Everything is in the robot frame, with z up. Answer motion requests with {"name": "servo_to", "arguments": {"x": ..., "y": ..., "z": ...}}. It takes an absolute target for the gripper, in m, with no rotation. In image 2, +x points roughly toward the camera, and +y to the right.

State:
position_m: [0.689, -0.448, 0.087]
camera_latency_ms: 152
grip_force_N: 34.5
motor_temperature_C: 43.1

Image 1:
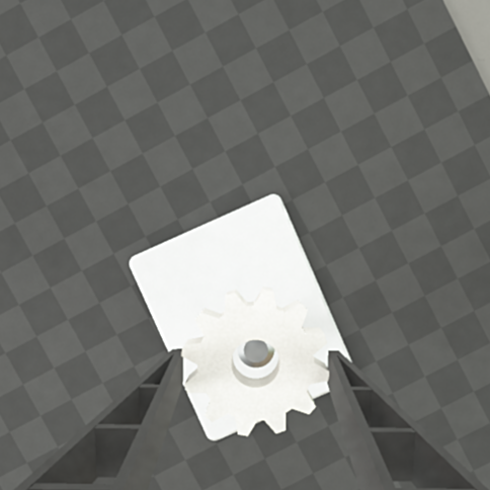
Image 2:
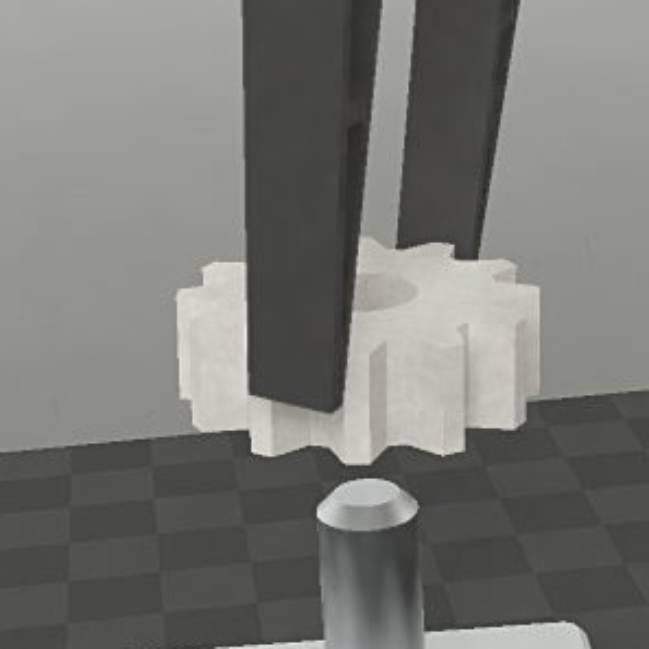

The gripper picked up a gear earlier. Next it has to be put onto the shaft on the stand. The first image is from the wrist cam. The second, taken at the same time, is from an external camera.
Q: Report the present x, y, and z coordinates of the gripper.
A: [0.689, -0.448, 0.087]
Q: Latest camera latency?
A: 152 ms
